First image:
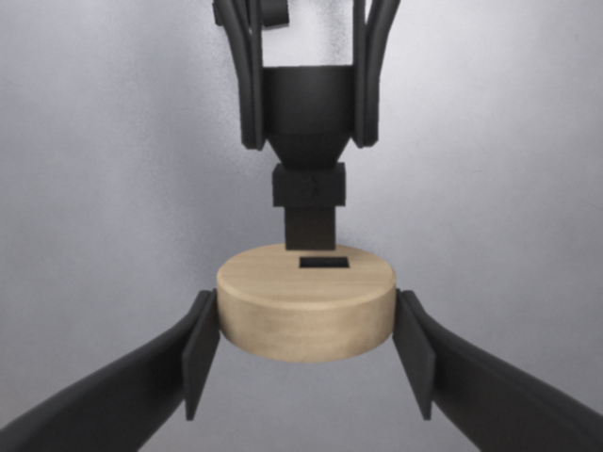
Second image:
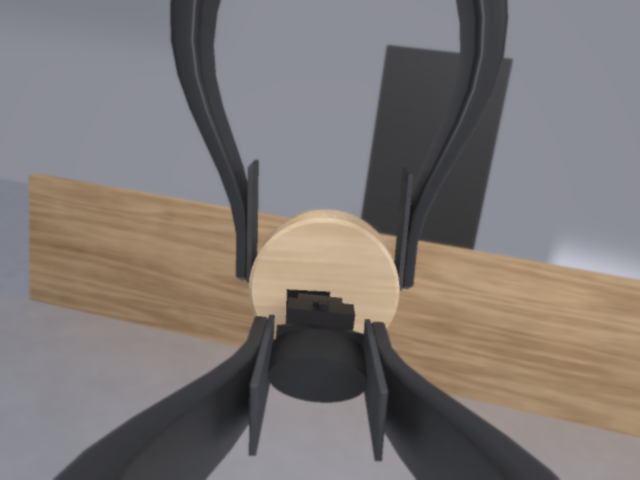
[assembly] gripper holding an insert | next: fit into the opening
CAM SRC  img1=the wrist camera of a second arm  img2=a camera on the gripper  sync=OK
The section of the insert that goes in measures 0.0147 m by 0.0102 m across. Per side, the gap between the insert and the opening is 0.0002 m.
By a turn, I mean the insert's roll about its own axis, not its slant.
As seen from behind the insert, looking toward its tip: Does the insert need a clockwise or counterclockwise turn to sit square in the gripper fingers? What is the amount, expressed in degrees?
3° counterclockwise
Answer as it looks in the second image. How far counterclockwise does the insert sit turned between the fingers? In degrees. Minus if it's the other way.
-3
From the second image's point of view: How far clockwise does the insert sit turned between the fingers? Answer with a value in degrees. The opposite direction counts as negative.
3
